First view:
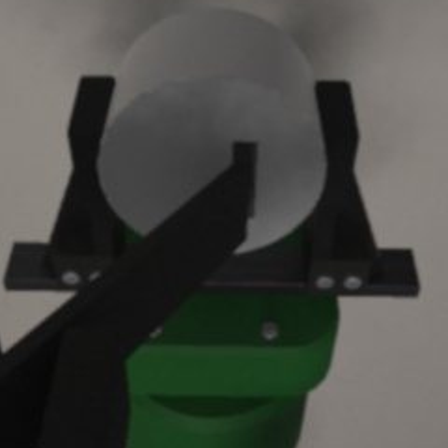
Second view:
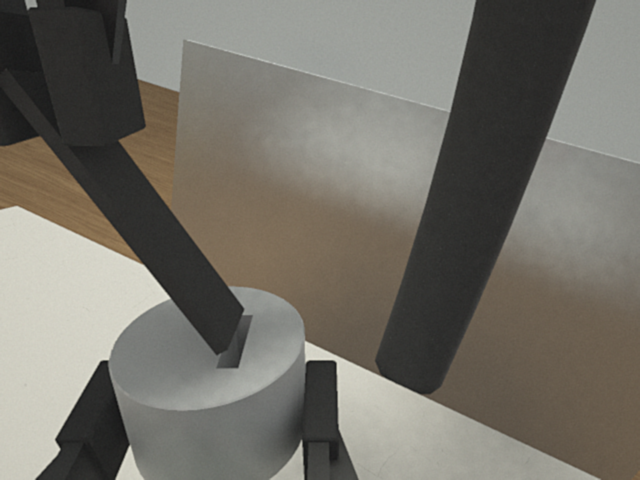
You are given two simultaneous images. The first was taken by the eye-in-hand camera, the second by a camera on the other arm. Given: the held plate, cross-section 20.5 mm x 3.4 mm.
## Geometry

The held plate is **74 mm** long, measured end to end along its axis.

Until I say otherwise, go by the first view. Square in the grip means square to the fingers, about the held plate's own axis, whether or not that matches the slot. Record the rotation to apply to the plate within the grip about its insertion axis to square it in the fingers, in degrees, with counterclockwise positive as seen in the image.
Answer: +2.2°

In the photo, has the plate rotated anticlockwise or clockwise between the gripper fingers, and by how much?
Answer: It has rotated 2.2° clockwise between the fingers.

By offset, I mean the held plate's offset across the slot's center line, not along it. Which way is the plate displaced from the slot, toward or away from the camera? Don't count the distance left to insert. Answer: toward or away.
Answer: away

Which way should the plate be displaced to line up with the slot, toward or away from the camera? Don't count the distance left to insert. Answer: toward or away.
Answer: toward

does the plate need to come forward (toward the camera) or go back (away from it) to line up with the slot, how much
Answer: forward, 2 mm

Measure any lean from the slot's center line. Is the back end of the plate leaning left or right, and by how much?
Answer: Left, 31.2°

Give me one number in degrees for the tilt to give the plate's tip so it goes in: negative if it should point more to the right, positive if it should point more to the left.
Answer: +31.2°

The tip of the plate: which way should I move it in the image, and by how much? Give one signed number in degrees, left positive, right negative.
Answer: 31.2°

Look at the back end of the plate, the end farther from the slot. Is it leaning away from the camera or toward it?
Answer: Toward it
